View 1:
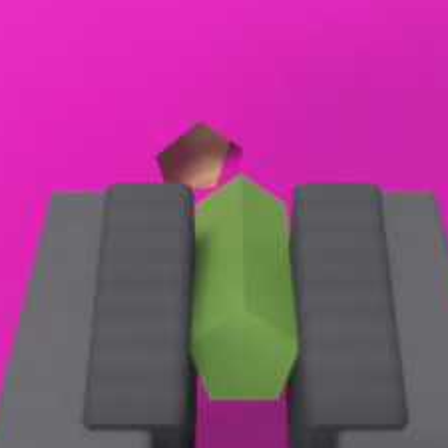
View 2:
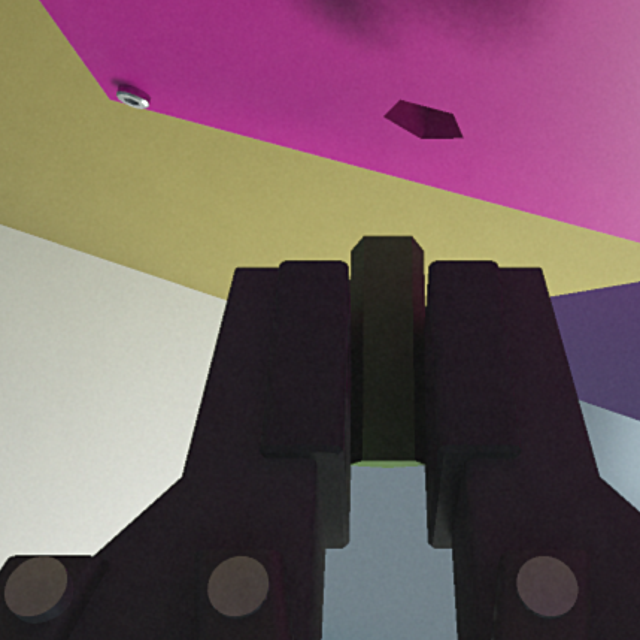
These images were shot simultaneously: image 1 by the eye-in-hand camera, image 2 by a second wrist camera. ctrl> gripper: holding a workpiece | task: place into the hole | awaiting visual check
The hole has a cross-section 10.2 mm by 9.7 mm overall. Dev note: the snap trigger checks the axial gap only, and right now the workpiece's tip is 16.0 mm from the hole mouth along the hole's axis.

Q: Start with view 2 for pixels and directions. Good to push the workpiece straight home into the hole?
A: Not yet. Tilt the workpiece's back end 15 degrees to the left and 6 degrees further from the camera, pivoting on its tip. Then push it straight in.
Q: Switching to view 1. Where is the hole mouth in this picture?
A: (200,166)
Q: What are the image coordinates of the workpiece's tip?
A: (240,216)
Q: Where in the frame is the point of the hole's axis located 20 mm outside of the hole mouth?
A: (251,232)
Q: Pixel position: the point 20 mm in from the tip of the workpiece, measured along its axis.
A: (243,326)
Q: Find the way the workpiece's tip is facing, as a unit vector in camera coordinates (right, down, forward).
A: [0.00, -0.46, 0.89]
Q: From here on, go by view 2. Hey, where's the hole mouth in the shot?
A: (424,122)
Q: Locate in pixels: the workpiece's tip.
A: (387,246)
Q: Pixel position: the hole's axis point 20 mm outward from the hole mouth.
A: (379,279)
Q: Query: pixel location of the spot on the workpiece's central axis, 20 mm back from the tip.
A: (388,420)
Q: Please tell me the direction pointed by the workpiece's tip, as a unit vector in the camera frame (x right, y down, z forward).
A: [0.00, -0.96, 0.28]
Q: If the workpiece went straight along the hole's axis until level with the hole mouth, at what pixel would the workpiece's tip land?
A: (423,122)
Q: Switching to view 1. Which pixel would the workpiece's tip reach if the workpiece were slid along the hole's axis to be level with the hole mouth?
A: (200,166)
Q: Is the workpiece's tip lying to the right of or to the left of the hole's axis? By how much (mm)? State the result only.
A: right, 0.1 mm
